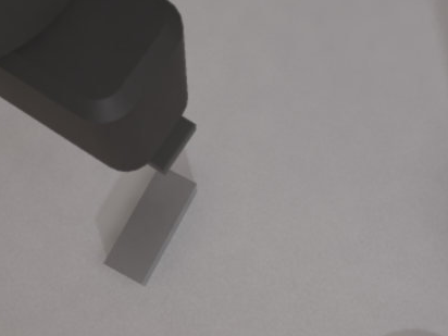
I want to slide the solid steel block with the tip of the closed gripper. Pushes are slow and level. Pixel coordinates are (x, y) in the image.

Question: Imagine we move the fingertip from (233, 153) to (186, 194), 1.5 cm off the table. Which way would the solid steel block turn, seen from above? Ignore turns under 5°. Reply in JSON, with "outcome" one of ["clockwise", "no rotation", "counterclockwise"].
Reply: {"outcome": "no rotation"}
